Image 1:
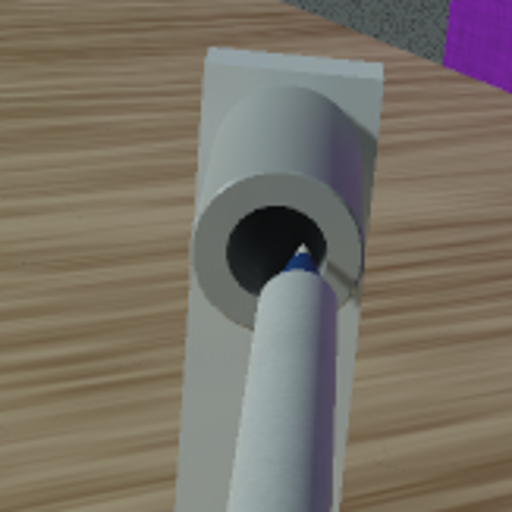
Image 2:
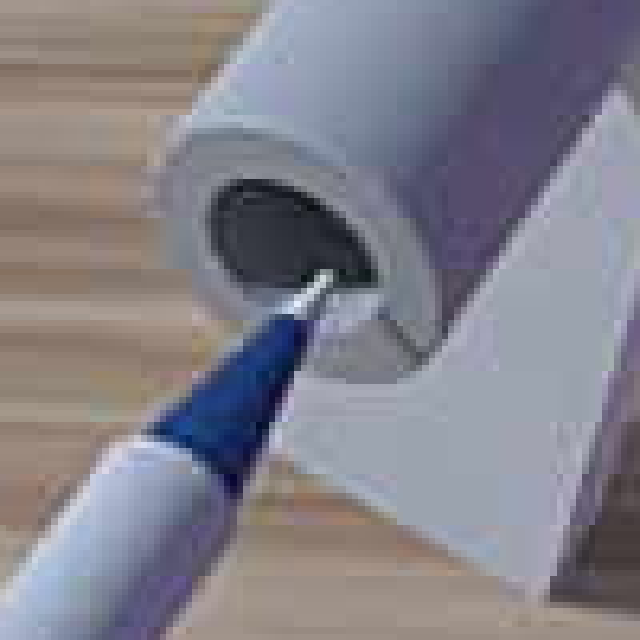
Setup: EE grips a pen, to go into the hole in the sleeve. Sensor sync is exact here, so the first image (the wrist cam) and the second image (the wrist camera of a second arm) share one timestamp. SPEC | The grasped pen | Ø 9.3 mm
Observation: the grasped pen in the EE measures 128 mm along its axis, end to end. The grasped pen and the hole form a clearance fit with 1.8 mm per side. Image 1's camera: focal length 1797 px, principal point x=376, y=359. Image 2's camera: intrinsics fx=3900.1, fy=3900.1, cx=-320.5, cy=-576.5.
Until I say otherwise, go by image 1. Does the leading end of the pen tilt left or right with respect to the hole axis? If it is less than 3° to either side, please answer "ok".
ok

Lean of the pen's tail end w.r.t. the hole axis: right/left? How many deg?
left, 1°

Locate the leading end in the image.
x=303, y=249

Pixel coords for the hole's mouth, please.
x=277, y=253

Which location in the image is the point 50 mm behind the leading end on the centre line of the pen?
x=289, y=405

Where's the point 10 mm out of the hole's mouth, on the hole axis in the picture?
x=274, y=279

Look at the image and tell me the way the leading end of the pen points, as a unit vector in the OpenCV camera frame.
[-0.01, -0.38, 0.93]

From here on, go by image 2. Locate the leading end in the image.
x=330, y=277

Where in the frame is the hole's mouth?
x=292, y=256

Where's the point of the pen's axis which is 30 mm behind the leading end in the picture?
x=104, y=587

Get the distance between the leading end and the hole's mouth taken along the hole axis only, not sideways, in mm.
1.2 mm

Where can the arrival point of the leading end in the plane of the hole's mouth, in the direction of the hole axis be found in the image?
x=339, y=265

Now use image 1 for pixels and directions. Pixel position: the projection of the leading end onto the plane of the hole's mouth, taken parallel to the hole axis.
x=303, y=246

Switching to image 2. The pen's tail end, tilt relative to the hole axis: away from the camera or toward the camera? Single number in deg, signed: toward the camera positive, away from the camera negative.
0
